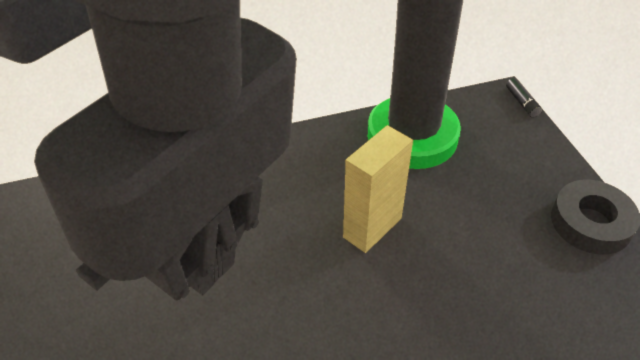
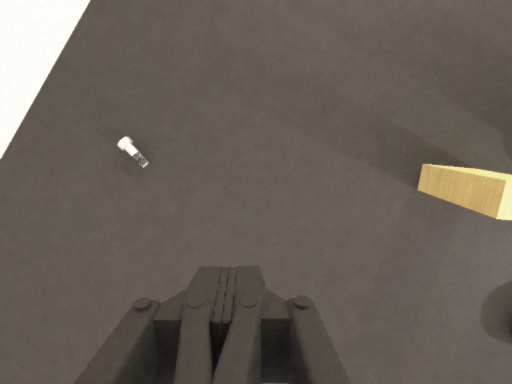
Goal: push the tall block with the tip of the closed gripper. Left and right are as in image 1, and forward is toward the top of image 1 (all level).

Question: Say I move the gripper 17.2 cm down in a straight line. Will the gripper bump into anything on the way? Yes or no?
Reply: No
